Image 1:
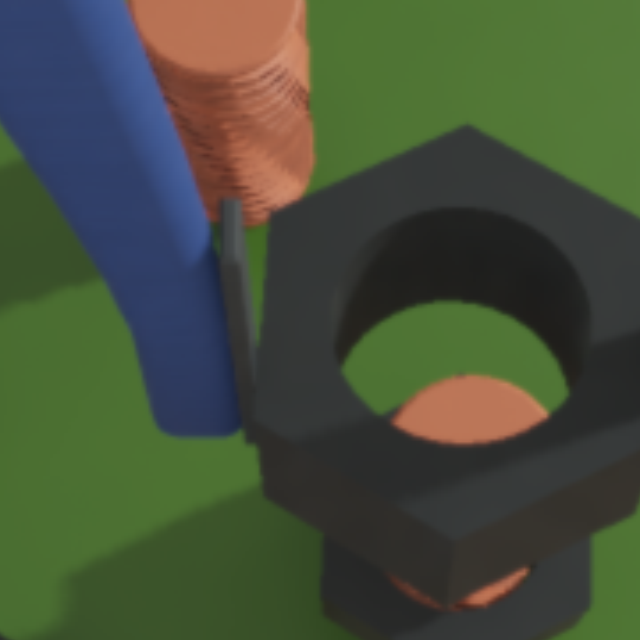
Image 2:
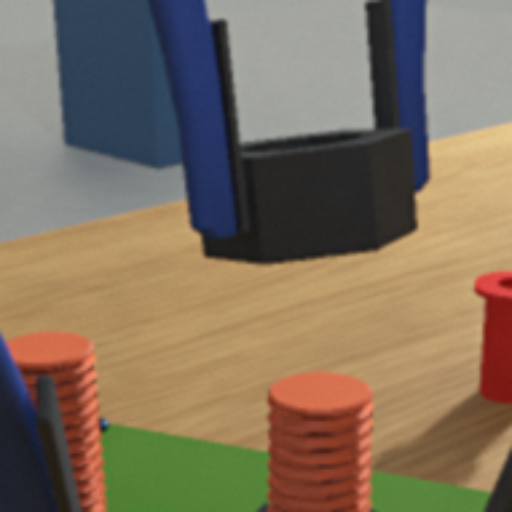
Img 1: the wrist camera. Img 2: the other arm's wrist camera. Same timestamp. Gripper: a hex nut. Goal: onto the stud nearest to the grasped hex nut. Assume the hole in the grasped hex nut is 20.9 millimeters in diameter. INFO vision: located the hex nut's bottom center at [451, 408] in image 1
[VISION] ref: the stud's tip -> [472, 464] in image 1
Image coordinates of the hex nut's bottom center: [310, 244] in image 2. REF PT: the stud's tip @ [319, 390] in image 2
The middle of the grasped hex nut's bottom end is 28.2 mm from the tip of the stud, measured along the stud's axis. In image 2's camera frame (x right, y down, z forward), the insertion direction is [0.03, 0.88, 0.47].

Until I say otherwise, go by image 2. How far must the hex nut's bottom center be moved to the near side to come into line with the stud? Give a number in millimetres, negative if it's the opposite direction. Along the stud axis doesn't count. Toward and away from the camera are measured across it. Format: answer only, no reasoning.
-3.4
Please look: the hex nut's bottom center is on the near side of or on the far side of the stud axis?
Near side
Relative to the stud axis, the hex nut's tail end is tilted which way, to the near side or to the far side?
Far side
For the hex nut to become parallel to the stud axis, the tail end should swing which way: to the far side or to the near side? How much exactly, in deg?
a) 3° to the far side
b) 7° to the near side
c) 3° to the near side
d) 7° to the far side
b
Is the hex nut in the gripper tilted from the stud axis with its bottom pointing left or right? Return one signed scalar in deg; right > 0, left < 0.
6
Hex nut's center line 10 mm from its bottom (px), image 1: [457, 359]
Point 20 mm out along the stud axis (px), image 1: [485, 415]
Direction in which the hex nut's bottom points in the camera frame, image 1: [0.00, 0.40, 0.92]
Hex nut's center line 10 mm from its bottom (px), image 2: [305, 185]
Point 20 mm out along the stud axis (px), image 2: [320, 284]
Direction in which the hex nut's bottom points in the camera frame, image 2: [0.12, 0.93, 0.35]
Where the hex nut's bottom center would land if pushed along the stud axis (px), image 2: [310, 397]
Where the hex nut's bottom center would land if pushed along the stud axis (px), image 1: [438, 478]
